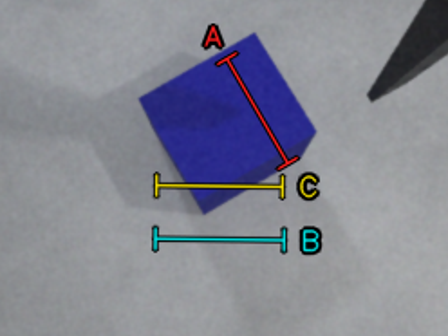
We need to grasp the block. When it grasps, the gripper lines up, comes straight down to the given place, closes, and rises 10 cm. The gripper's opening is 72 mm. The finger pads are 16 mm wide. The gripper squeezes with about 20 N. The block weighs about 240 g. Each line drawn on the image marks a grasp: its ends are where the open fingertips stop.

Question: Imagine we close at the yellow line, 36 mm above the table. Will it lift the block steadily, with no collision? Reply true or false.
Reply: false
